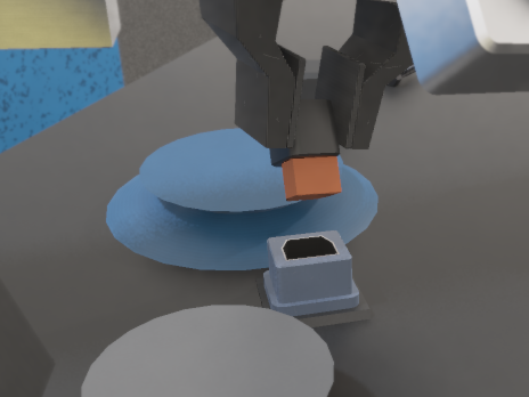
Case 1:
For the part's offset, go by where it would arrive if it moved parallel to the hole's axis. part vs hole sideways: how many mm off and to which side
1.4 mm, right

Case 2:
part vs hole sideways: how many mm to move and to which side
1.4 mm, left

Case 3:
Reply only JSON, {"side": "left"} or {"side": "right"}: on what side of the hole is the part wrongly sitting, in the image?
{"side": "right"}

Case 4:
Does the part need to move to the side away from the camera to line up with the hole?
No

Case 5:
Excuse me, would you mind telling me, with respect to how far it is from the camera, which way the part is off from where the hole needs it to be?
Too far from the camera

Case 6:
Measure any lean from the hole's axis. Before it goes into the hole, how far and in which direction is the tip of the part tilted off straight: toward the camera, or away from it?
28.0° toward the camera

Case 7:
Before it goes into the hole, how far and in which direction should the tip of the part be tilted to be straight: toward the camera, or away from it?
28.0° away from the camera

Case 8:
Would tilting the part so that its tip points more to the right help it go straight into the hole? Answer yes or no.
no
